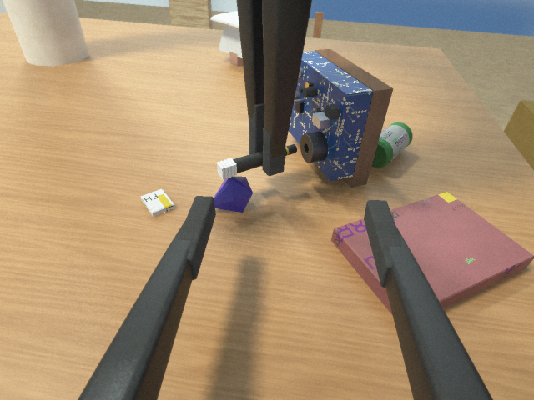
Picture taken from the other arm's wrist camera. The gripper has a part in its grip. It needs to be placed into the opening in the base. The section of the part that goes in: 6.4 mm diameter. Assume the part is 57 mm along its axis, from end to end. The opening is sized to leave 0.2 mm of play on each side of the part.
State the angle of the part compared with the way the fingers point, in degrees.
90.0
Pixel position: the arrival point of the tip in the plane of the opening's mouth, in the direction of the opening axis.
(305, 146)
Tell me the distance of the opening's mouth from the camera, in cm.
24.7 cm
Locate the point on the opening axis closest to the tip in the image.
(295, 150)
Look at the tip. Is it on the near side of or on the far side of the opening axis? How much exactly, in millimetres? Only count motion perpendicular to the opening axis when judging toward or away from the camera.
0.4 mm to the far side
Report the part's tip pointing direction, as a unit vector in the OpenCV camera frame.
[0.86, -0.31, 0.41]
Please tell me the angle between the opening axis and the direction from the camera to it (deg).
65.5
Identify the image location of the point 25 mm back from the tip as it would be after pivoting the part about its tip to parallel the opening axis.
(260, 153)
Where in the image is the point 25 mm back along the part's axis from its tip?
(263, 157)
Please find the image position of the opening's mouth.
(306, 148)
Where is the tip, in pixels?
(294, 148)
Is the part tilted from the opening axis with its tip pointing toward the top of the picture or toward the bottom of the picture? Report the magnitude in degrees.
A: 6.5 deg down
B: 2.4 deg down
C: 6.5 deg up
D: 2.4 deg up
C
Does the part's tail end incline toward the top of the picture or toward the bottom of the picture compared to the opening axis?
down
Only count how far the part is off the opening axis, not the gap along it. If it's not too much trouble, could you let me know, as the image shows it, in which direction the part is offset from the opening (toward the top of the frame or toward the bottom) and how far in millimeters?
Toward the top of the frame, 1.3 mm
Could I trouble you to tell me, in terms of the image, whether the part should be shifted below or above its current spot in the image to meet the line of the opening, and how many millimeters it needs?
Below, 1.3 mm
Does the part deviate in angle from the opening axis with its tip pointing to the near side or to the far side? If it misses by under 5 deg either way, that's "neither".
far side
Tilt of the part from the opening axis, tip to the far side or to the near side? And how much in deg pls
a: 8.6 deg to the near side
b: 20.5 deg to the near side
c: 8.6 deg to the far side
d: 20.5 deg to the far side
c
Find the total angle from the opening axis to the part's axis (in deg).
10.8
